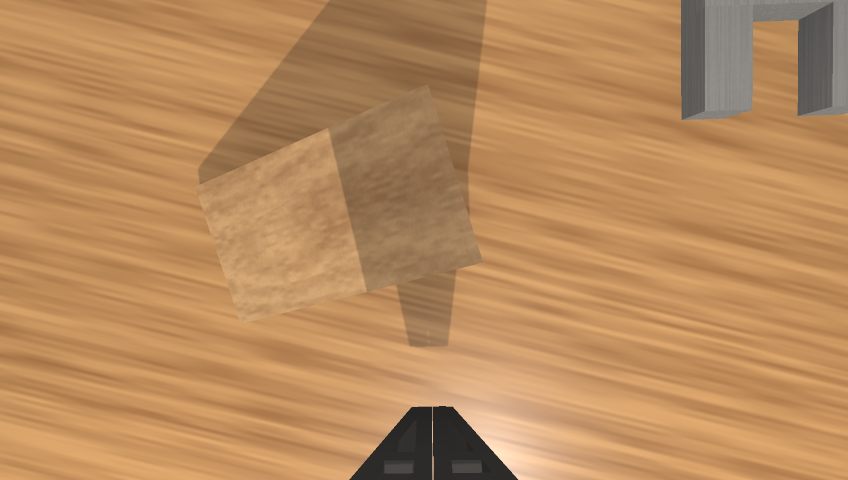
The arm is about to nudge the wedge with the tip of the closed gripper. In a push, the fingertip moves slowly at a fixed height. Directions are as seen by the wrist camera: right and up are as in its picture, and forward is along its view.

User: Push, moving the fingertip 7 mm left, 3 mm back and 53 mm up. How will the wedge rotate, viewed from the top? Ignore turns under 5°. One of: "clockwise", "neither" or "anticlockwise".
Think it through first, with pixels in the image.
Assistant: The push goes from (432, 420) to (403, 214).
In the image, it goes mostly up.
The center of mass is at (361, 209).
The push's line passes right of the center of mass.
Pushing up, right of the center of mass, turns it counterclockwise.
Answer: anticlockwise
